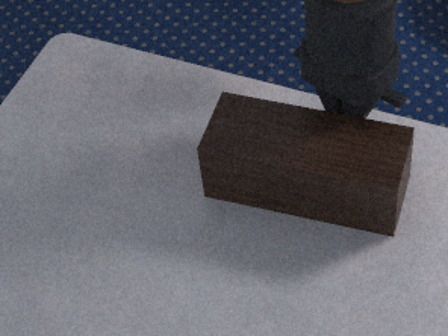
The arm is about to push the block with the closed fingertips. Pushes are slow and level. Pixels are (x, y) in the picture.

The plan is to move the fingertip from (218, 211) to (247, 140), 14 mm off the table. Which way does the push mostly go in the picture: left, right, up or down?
up

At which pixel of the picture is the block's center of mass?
(306, 163)

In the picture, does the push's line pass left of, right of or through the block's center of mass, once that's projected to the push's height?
Left of it

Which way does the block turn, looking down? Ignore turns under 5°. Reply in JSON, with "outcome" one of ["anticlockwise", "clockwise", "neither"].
{"outcome": "clockwise"}
